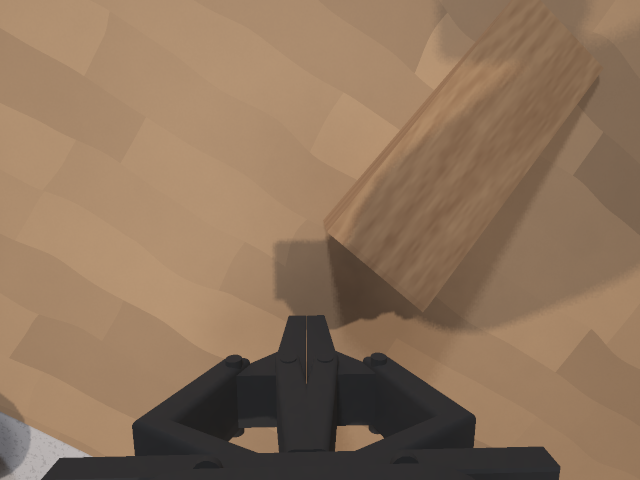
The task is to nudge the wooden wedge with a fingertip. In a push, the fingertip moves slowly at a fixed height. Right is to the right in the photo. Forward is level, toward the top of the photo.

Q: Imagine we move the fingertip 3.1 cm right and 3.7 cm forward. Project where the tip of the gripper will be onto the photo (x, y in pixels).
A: (388, 239)

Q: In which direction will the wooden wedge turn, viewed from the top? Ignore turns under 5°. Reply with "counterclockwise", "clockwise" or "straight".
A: straight
